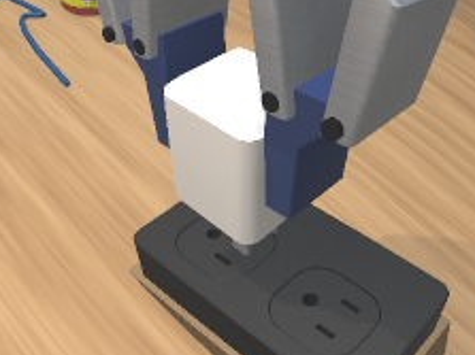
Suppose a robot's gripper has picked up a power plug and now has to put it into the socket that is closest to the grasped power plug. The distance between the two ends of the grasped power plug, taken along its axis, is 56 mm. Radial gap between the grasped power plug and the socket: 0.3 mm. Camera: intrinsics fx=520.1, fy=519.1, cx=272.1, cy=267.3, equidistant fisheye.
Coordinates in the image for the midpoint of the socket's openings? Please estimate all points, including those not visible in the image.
[225, 241]
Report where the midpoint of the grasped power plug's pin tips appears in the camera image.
[243, 230]
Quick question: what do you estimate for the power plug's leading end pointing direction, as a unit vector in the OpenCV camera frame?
[-0.04, 0.59, 0.81]
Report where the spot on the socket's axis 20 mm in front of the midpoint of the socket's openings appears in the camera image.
[221, 198]
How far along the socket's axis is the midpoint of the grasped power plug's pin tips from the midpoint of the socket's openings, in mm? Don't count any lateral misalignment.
11 mm
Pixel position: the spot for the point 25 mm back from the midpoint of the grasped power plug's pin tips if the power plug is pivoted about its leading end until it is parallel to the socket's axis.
[239, 169]
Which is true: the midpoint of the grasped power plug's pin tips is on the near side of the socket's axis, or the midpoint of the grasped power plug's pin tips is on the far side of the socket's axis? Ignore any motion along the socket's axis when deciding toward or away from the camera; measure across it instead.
near side
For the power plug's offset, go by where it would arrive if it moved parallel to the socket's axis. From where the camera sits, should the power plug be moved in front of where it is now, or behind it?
behind
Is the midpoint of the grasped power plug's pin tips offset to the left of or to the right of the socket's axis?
right
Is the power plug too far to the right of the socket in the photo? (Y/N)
Y
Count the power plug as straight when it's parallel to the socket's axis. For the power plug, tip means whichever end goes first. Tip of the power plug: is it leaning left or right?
Left.
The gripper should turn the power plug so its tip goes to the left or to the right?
So the tip goes to the right.
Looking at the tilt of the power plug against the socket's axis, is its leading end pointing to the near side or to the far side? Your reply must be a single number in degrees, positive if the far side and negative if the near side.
5
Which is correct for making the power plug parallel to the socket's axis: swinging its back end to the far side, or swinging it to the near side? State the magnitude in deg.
5 degrees to the far side
